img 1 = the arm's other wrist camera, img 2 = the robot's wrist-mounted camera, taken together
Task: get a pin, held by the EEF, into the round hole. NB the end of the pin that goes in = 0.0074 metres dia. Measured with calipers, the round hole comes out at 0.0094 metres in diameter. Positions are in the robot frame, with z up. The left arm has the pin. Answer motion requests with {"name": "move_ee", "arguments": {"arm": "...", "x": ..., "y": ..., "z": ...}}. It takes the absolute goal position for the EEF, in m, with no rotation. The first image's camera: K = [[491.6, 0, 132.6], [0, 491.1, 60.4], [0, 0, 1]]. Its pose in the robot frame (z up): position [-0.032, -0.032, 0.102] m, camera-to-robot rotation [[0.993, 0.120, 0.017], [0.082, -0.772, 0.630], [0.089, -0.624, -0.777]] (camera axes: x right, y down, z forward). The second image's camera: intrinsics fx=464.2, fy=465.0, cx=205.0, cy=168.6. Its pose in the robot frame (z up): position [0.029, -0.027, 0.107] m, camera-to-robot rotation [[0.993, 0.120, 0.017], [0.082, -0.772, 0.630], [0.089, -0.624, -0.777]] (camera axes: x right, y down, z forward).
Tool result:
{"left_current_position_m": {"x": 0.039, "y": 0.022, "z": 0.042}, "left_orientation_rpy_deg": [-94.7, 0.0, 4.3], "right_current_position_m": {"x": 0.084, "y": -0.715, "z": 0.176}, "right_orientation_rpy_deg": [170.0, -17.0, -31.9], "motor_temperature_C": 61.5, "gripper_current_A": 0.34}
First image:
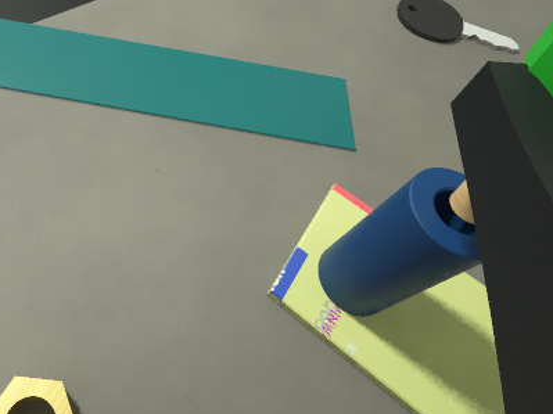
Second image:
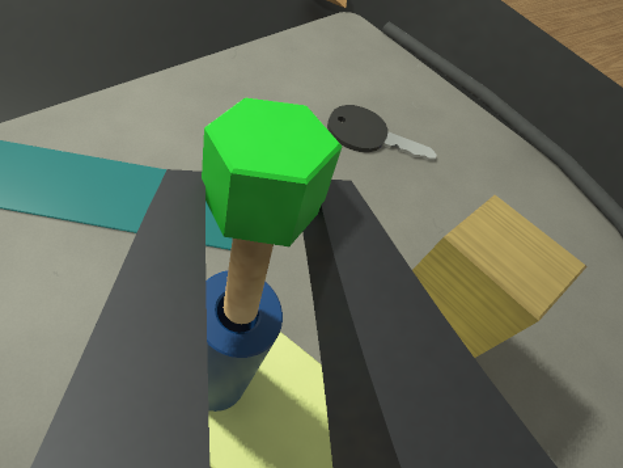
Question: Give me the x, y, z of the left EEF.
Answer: {"x": 0.039, "y": 0.022, "z": 0.042}
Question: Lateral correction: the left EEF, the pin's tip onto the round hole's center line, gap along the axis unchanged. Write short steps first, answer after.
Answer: Now at {"x": 0.039, "y": 0.022, "z": 0.042}
Move by {"x": 0.000, "y": 0.001, "z": 0.000}
x: 0.039 + 0.000 = 0.039
y: 0.022 + 0.001 = 0.023
z: 0.042 + 0.000 = 0.042
Final answer: {"name": "move_ee", "arguments": {"arm": "left", "x": 0.039, "y": 0.023, "z": 0.042}}
